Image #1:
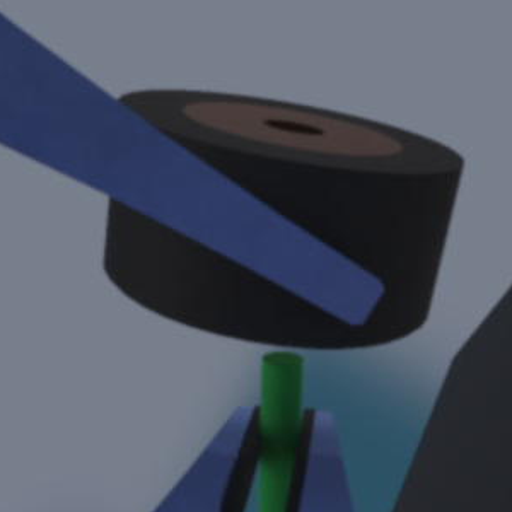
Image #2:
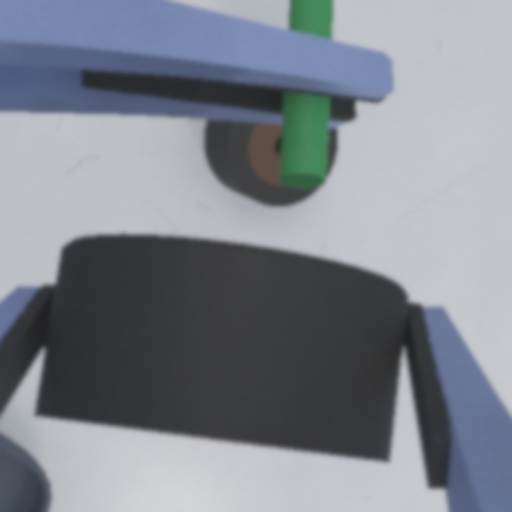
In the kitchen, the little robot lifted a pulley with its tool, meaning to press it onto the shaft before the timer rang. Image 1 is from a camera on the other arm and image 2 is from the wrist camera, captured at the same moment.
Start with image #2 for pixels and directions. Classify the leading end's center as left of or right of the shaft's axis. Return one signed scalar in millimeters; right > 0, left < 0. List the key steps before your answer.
Leading end at (236, 269), shaft at (302, 181)
Gap along the axis ≈ 14.5 mm
Pushed straight on, it lands at (243, 164)
Its miss has a component of 60.2 px left
Scale that way ≈ 7.43 px/mm
Offset = 60.2 / 7.43 = 8.1 mm
Answer: -8.1
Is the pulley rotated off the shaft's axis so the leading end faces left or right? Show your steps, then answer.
Leading end at (236, 269)
20 mm back along its center line: (214, 425)
If it were straight, that would be at (225, 424)
The difference has a component of 11.7 px left
At about 7.97 px/mm, that's 11.7 / 7.97 = 1.5 mm
Its rear end leans asin(1.5 / 20) = 4° that way, so its leading end points right
Answer: Right
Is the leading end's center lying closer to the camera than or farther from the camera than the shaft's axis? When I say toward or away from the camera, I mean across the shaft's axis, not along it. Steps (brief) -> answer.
Image #2: leading end at (236, 269), shaft at (302, 181)
Image #1: leading end at (268, 285), shaft at (282, 358)
Let g be the gap along the axis, d the offset away from image #2's camera, and s the offset to the right in image #2
s ≈ -8.1 mm
In image #2 it looks 11.9 mm out along the axis: 0.94 g + 0.33 d + 0.01 s = 11.9
In image #1 it looks -2.3 mm across the axis (right is positive): 0.94 d - 0.34 s = -2.3
Solving: g = 14.6 mm, d = -5.4 mm
Answer: Closer
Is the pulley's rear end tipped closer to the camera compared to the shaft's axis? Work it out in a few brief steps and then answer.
Leading end at (236, 269)
20 mm back along its center line: (214, 425)
If it were straight, that would be at (225, 424)
The difference has a component of 2.5 px farther from the camera
At about 1.09 px/mm, that's 2.5 / 1.09 = 2.3 mm
Its rear end leans asin(2.3 / 20) = 7° that way, so its leading end points closer to the camera
Answer: No
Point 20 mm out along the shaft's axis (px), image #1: (286, 231)
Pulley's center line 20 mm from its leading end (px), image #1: (291, 141)
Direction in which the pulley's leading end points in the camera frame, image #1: [-0.17, 0.91, 0.39]
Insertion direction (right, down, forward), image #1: [-0.04, 0.93, 0.37]
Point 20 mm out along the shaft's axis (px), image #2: (295, 324)
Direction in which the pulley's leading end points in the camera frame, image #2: [0.13, -0.98, 0.17]
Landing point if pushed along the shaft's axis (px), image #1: (266, 381)
